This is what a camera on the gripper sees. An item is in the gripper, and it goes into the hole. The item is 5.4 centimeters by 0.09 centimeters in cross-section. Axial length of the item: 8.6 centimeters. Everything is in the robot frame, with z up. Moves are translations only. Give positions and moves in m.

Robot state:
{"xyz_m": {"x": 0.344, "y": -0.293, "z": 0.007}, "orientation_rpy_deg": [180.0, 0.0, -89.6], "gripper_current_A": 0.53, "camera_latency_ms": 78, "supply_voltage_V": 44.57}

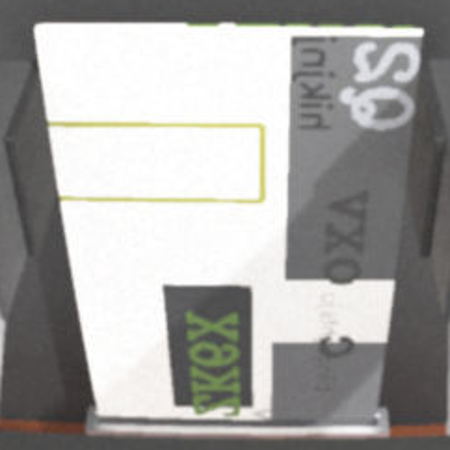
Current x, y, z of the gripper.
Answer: {"x": 0.344, "y": -0.293, "z": 0.007}
